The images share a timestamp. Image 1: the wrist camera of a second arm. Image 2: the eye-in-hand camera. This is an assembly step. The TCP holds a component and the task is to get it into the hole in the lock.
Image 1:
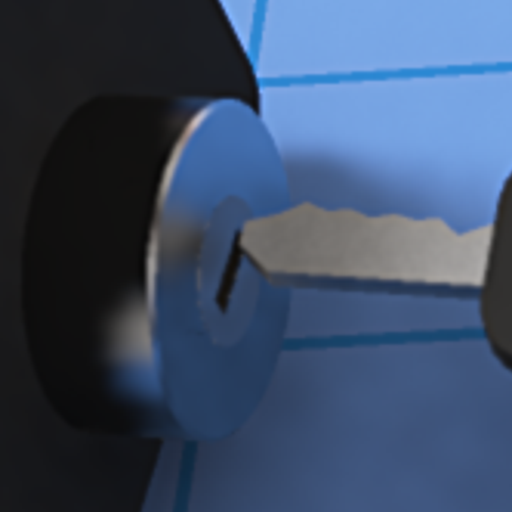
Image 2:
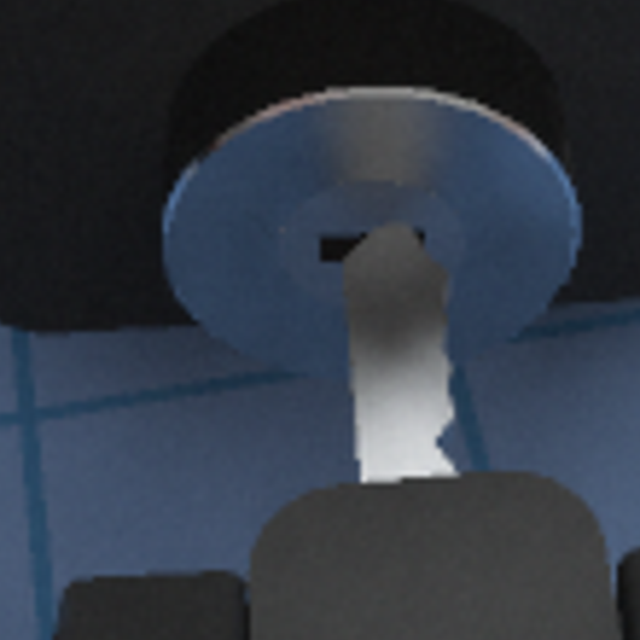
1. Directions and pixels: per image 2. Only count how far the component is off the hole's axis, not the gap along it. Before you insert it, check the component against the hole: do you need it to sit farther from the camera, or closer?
Farther

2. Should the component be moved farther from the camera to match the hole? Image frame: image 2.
Yes

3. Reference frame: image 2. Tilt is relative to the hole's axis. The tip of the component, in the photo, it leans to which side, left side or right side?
left

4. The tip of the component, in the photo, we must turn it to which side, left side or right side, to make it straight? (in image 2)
right

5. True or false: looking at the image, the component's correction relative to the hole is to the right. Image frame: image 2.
False

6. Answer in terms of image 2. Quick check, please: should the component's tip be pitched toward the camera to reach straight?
No

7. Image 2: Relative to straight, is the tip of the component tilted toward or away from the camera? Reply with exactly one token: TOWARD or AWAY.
TOWARD
